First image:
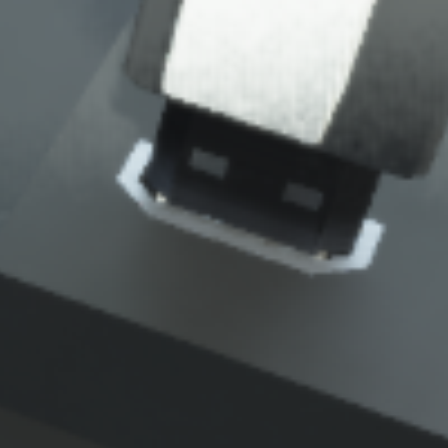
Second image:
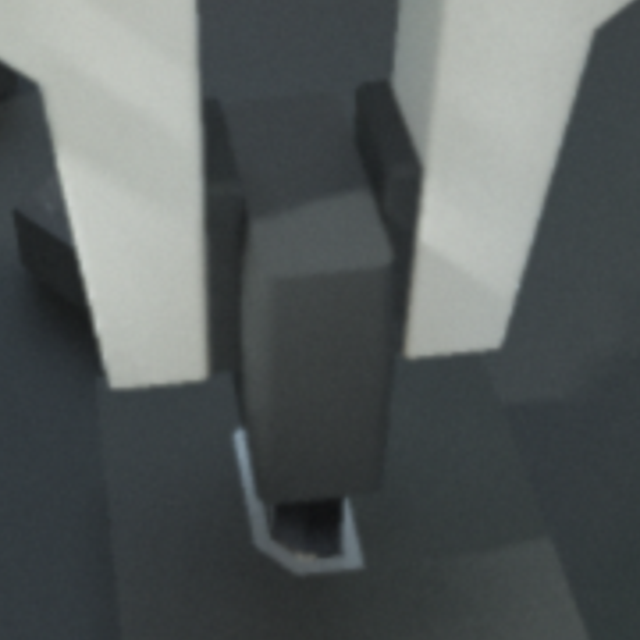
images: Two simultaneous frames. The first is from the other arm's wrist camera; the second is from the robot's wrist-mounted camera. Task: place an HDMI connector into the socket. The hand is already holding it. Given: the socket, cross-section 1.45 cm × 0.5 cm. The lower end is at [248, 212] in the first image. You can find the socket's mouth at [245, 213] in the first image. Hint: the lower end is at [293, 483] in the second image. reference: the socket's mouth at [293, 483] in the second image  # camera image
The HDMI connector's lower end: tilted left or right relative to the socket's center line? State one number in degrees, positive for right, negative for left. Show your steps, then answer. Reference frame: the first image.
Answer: Lower end at [248, 212]
10 mm back along its center line: [289, 86]
If it were straight, that would be at [290, 85]
The difference has a component of 0.4 px left
At about 16.58 px/mm, that's 0.4 / 16.58 = 0.0 mm
Its back end leans asin(0.0 / 10) = 0° that way
Final answer: 0
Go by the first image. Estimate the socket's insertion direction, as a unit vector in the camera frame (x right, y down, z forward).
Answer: [-0.11, 0.69, 0.72]
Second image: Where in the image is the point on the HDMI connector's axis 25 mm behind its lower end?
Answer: [301, 216]
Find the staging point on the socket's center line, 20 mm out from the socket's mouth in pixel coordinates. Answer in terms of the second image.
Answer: [300, 279]
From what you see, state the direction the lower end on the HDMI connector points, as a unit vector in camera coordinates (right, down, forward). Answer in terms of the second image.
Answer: [0.06, 0.68, 0.73]
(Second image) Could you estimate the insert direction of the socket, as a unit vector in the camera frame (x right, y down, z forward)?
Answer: [0.06, 0.68, 0.73]
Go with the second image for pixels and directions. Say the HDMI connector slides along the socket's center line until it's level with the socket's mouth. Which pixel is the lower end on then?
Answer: [293, 484]
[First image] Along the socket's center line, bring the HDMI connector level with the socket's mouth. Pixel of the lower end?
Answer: [247, 214]
